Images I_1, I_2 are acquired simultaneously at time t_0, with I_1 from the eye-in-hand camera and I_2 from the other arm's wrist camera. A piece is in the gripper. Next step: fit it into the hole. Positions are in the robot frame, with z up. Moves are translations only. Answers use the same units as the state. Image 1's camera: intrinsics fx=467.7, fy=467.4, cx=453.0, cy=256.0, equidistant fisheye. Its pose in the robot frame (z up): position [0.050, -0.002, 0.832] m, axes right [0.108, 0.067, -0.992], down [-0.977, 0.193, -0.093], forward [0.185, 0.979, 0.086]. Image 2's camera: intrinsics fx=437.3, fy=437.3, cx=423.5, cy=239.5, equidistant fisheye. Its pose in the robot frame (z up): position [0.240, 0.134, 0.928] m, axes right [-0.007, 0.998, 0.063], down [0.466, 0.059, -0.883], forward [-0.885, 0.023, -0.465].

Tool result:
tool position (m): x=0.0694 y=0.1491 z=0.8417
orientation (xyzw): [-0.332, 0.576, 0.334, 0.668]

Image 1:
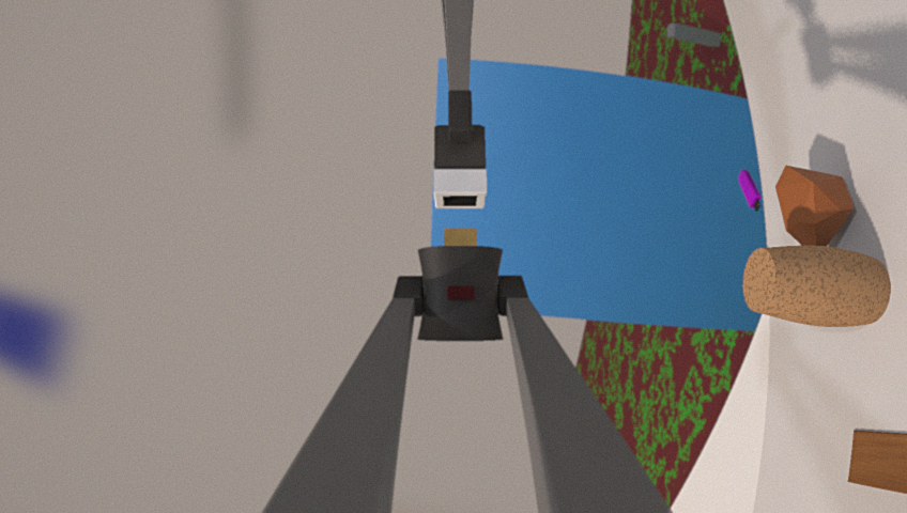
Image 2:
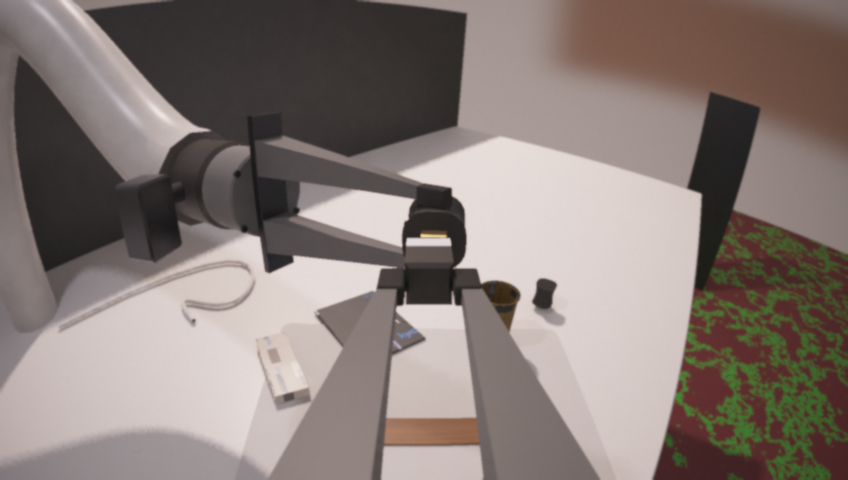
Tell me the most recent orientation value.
[-0.332, 0.576, 0.334, 0.668]
